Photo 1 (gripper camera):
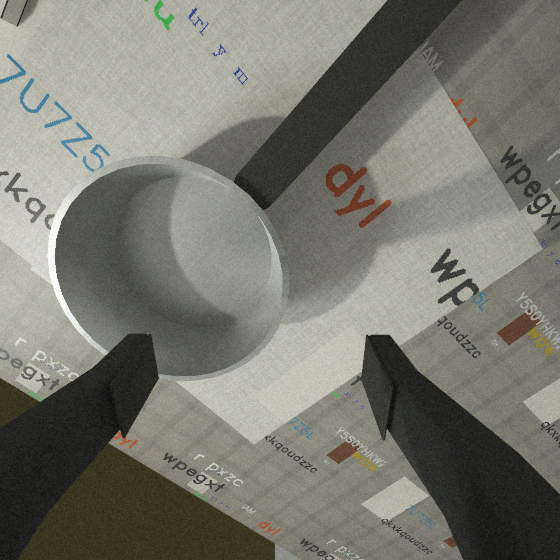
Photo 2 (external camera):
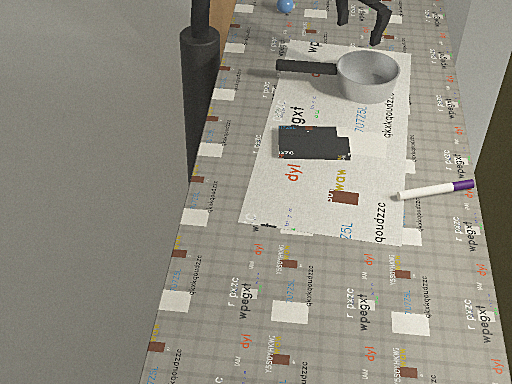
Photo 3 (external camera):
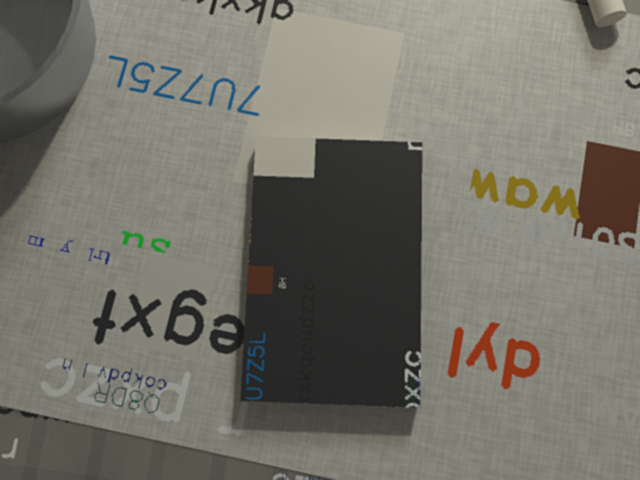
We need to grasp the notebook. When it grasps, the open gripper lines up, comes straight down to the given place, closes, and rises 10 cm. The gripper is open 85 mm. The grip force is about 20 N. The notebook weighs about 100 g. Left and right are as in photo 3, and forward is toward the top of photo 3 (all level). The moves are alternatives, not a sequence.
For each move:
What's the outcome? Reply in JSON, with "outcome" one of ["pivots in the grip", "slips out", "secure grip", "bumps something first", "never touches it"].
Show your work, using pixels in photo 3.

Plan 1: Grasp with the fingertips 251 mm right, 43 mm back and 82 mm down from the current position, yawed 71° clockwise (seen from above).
Open fingertips: (301, 100) and (442, 193)
Their height above the table: 17 mm
Way in: clear.
Between the pads: nothing. They close 5 mm short of it.
Answer: {"outcome": "never touches it"}

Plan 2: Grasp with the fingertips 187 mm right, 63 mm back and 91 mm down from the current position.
Open fingertips: (172, 239) and (310, 143)
Their height above the table: 8 mm
Way in: a finger hits the notebook at (308, 138).
Answer: {"outcome": "bumps something first"}
